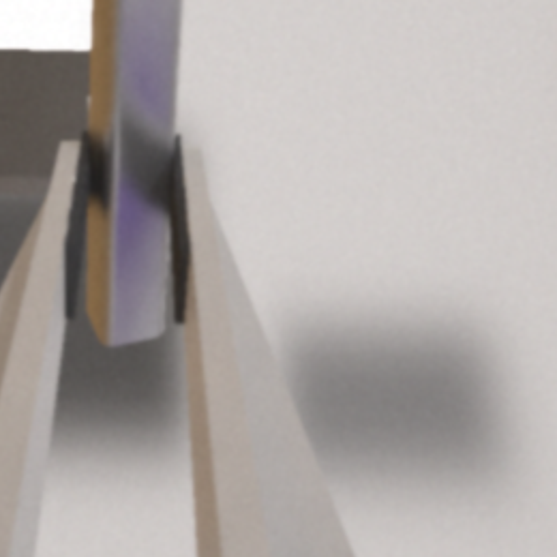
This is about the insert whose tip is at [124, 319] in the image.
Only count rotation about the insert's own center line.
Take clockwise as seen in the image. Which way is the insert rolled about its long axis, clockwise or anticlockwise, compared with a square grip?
anticlockwise
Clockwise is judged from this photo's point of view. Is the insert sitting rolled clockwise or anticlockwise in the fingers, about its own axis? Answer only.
anticlockwise
